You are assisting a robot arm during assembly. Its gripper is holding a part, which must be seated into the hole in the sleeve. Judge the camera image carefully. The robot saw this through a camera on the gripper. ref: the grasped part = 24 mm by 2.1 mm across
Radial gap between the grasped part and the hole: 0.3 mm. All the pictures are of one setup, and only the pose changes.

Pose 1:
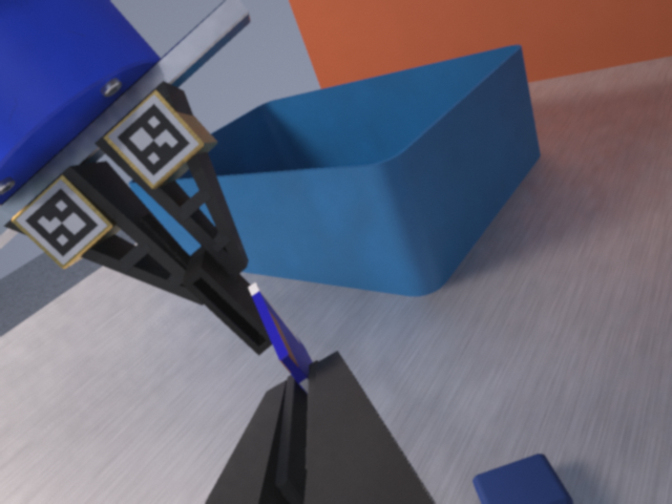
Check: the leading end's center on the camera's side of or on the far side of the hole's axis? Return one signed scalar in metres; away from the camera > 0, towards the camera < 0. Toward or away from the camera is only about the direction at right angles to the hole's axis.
0.001

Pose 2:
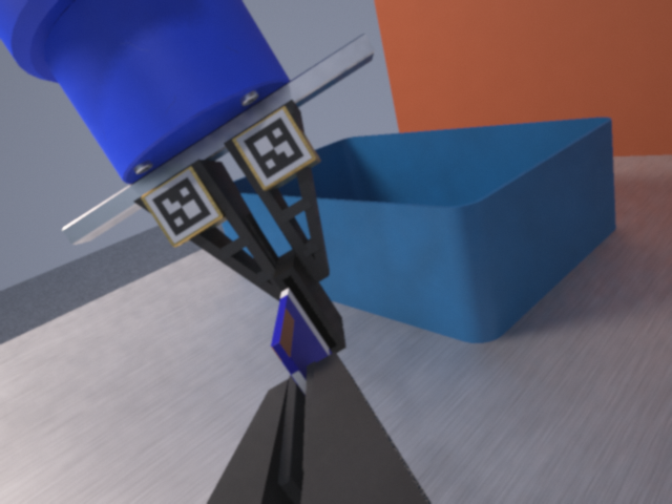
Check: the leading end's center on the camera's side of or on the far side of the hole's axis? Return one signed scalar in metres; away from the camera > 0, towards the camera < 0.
0.000

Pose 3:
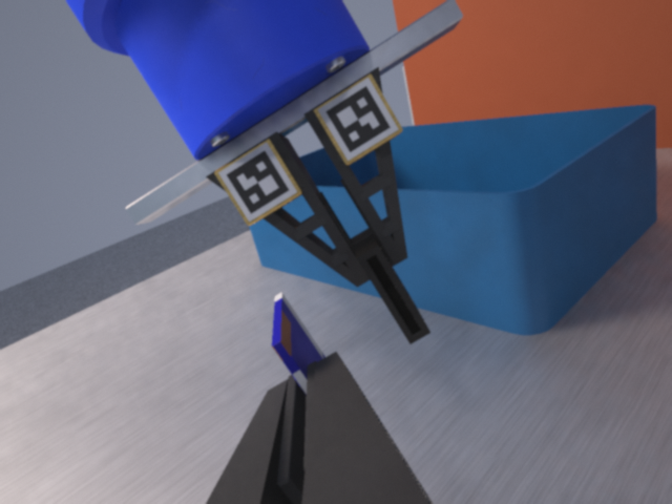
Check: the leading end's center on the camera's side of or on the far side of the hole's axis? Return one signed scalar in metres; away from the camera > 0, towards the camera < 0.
0.004

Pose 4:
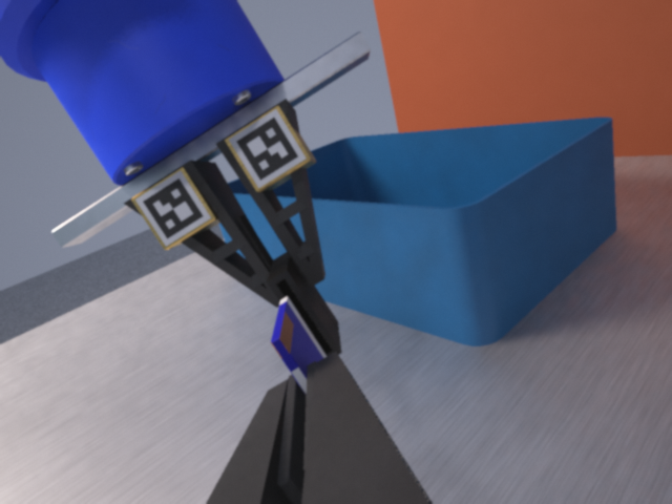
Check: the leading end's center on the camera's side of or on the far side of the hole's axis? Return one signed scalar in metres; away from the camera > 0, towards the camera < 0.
0.002

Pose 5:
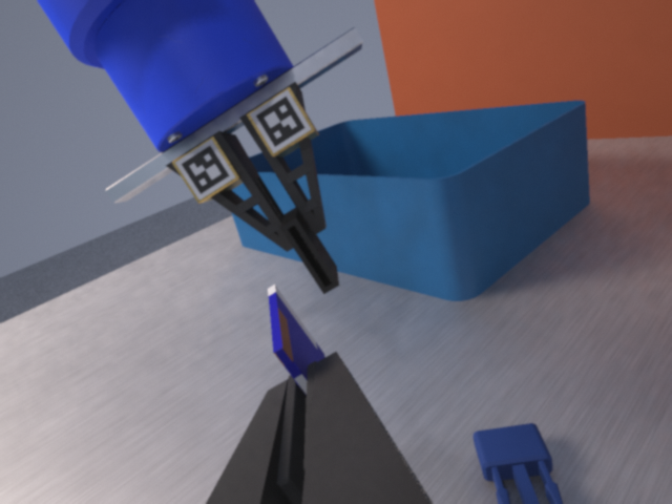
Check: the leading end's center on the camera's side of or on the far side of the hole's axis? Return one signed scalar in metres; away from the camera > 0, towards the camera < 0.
0.004

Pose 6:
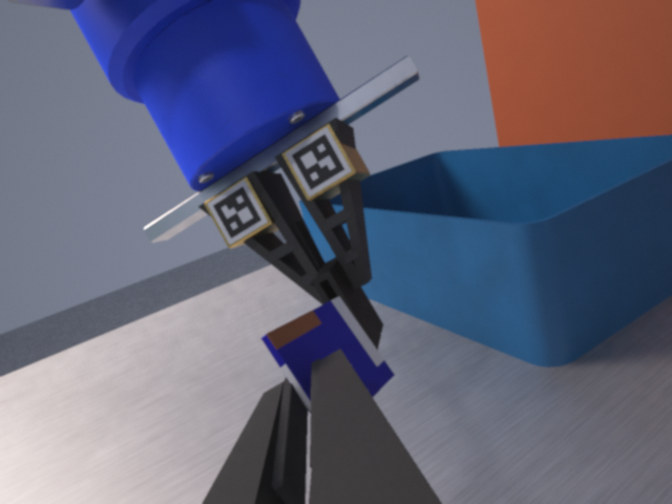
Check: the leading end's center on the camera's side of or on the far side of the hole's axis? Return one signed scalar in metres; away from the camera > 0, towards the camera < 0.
-0.005

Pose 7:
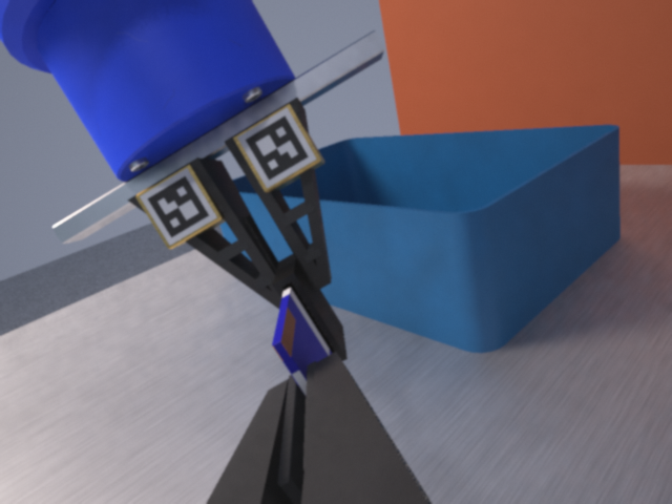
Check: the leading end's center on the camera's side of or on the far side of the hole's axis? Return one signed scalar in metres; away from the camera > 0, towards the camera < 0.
0.000

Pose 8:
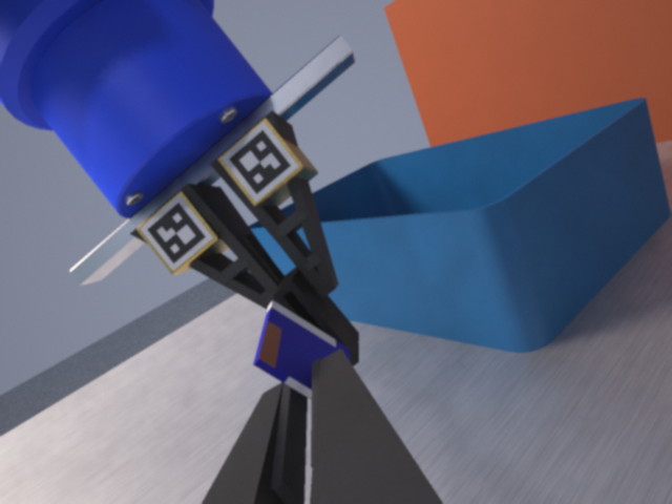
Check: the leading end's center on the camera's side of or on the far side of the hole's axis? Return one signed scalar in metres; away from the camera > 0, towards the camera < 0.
0.000
